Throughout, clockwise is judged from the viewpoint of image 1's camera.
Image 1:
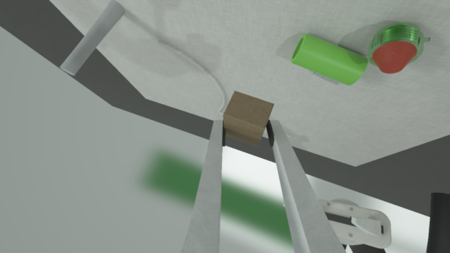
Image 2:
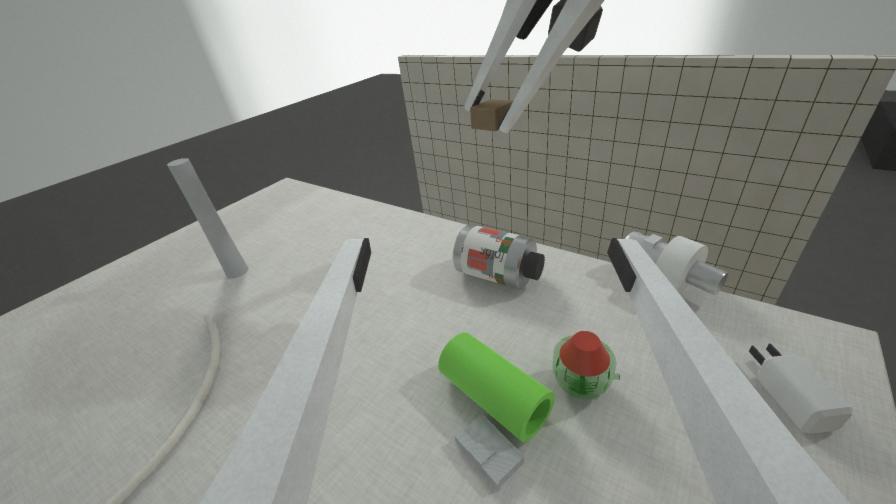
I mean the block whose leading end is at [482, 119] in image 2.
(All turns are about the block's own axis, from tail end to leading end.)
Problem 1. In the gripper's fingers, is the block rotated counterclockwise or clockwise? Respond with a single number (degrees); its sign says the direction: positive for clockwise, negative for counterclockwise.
23

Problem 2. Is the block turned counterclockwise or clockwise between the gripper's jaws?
Clockwise
